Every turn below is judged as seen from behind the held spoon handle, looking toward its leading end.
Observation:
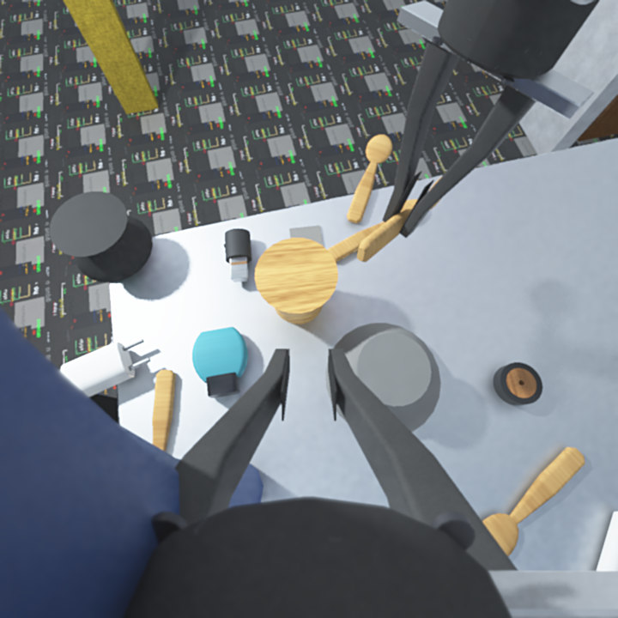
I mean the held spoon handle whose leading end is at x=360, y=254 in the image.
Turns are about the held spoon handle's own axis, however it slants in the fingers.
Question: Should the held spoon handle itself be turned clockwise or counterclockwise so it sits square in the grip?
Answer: counterclockwise
